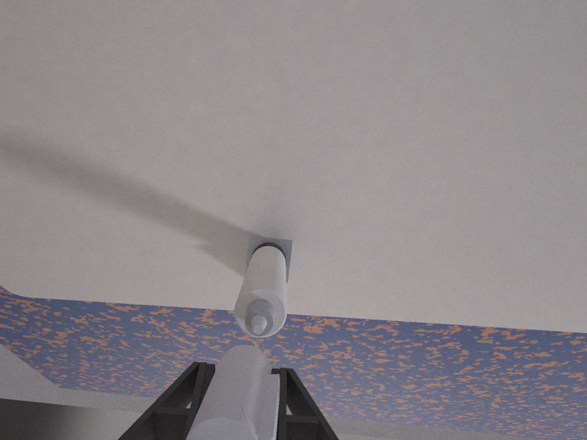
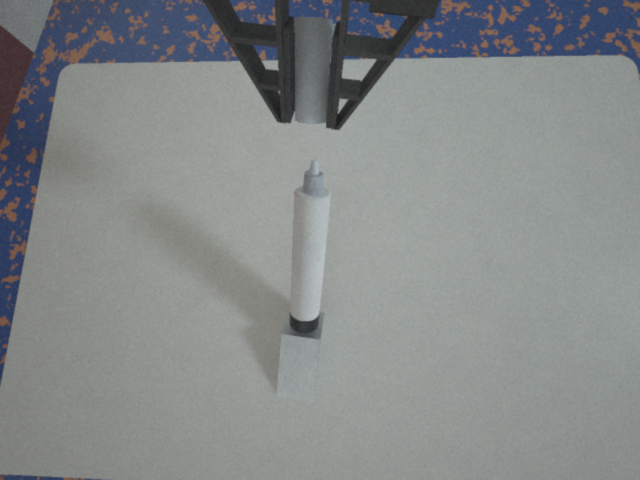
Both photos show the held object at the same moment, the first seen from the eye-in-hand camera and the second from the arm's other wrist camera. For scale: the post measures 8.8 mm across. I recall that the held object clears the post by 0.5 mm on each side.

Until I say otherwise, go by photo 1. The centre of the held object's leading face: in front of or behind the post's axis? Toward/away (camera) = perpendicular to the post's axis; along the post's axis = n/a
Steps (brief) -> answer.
Photo 1: leading end at (244, 370), post at (257, 329)
Photo 2: leading end at (311, 121), post at (314, 160)
Let g be the gap along the axis, d the offset away from photo 1's camera, and s the offset to the right in photo 1
s ≈ -1.5 mm
In photo 1 it looks 9.4 mm out along the axis: 0.36 g + 0.93 d + 0.02 s = 9.4
In photo 2 it looks 14.0 mm out along the axis: 0.96 g - 0.28 d - 0.05 s = 14.0
Solving: g = 15.7 mm, d = 4.1 mm
Answer: behind
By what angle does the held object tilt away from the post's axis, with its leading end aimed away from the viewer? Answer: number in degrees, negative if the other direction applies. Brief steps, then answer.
If it were straight, the held object would be seen about 26° from end-on
It's seen about 25° from end-on
Its tail end leans 26 - 25 = 1° toward the viewer, so its leading end points away from the viewer
Answer: 1
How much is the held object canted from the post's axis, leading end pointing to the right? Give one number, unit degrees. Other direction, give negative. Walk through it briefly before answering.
Leading end at (244, 370)
20 mm back along its center line: (232, 415)
If it were straight, that would be at (236, 418)
The difference has a component of 4.3 px to the left
At about 5.28 px/mm, that's 4.3 / 5.28 = 0.8 mm
Its tail end leans asin(0.8 / 20) = 2° that way, so its leading end points to the right
Answer: 2
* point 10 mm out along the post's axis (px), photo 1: (255, 344)
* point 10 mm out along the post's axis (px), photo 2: (316, 135)
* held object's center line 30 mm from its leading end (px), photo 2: (313, 25)
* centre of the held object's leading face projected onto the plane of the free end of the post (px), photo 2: (309, 162)
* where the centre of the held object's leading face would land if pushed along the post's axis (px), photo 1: (249, 343)
